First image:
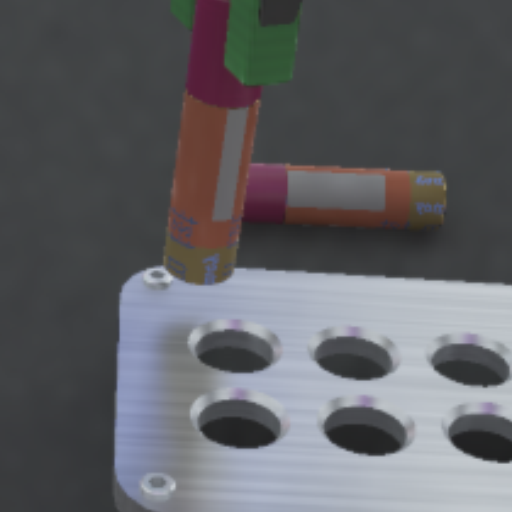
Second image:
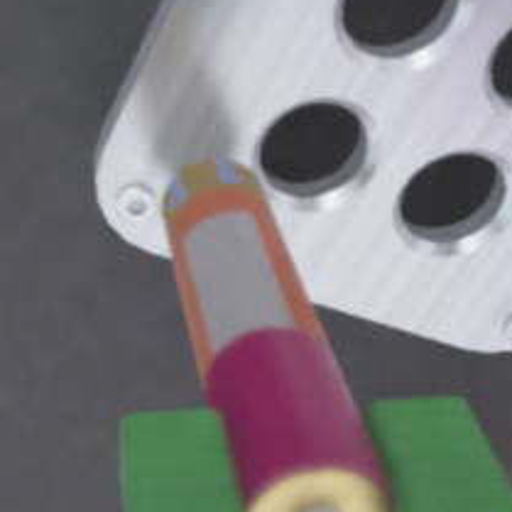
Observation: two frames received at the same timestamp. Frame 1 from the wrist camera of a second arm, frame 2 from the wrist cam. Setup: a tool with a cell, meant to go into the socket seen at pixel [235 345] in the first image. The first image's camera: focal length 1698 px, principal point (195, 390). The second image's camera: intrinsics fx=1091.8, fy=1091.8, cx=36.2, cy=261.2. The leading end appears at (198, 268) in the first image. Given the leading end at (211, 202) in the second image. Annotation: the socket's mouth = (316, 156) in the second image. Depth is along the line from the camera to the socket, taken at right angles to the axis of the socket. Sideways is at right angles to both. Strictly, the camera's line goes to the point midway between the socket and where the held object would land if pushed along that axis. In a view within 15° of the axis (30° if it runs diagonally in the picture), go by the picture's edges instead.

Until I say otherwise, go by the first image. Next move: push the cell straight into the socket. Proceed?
Not yet. Tilt the cell's tail end 2° left, pivoting on its leading end. Shift the cell 7 mm right and 10 mm to the near side. Then push it straight in.
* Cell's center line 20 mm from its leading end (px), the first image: (215, 147)
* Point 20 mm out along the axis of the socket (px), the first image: (249, 226)
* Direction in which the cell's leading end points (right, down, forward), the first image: [-0.12, 0.81, 0.57]
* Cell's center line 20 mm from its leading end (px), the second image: (249, 317)
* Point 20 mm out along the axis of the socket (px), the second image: (369, 265)
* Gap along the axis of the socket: 6 mm
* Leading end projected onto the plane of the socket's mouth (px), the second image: (202, 171)
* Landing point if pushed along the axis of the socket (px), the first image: (194, 303)
